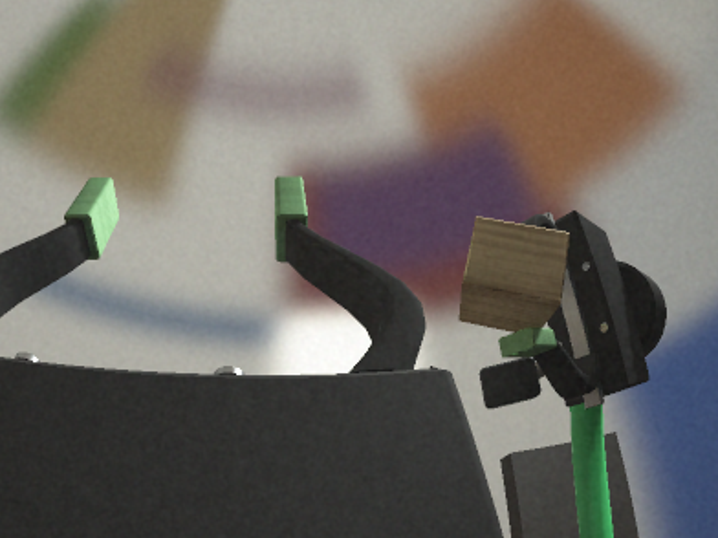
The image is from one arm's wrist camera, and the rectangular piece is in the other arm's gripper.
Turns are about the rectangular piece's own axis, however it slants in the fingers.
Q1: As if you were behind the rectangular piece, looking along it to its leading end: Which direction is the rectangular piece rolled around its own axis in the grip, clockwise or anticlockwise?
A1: Anticlockwise
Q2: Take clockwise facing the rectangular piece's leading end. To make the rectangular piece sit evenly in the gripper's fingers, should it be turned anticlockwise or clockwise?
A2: Anticlockwise
